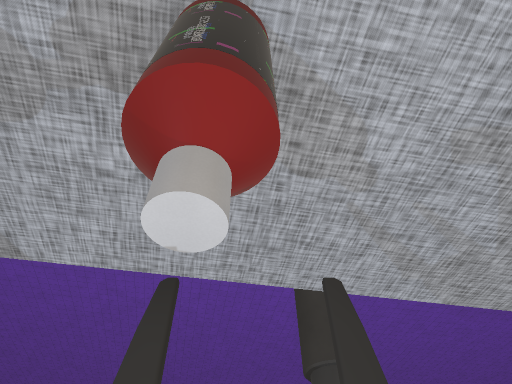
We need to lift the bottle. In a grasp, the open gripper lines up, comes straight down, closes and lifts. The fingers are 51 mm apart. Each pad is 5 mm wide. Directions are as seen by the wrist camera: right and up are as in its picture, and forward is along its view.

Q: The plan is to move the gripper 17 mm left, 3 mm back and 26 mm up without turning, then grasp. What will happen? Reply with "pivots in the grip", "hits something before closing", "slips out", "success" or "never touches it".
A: success
